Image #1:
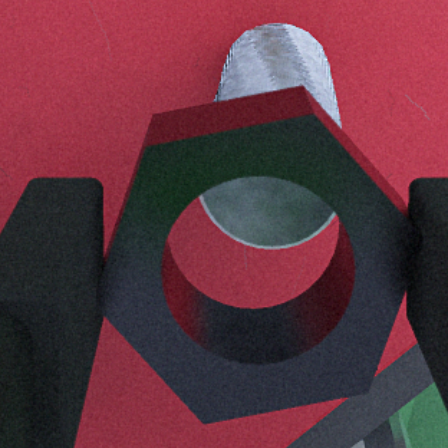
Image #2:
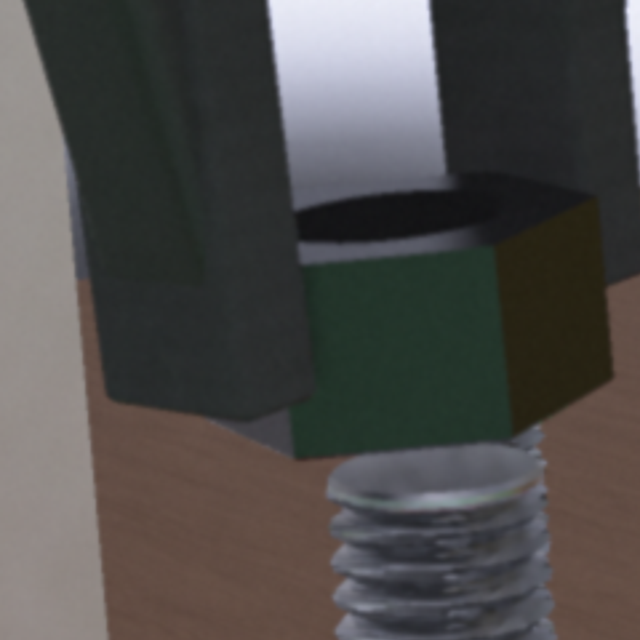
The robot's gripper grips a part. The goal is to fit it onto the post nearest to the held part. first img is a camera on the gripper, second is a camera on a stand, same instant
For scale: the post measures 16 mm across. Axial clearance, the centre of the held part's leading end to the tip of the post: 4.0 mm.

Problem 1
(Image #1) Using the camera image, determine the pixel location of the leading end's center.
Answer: [252, 225]
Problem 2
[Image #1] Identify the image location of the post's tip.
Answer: [270, 176]
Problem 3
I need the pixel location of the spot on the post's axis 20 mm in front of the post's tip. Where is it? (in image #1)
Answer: [267, 237]
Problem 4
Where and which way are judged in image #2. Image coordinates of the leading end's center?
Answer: [408, 401]
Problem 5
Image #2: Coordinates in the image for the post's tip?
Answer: [435, 467]
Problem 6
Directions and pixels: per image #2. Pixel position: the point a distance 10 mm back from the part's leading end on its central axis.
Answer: [393, 265]
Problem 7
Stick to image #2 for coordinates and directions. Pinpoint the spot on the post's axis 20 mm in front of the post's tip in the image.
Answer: [418, 187]
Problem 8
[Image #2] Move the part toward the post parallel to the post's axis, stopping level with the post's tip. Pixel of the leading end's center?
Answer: [412, 456]
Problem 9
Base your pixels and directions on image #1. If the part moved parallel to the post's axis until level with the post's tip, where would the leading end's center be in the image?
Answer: [254, 213]
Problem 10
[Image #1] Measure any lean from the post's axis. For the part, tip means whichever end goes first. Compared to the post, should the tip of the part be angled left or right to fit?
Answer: Right.
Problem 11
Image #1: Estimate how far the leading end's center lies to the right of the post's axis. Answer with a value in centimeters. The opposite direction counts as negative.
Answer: -0.1
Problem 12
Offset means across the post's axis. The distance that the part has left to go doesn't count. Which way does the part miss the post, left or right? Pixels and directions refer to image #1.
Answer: left
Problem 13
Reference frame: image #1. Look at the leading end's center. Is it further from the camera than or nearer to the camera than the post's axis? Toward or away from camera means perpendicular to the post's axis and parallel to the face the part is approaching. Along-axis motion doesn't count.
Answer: further
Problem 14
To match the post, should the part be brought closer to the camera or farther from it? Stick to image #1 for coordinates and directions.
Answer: Closer
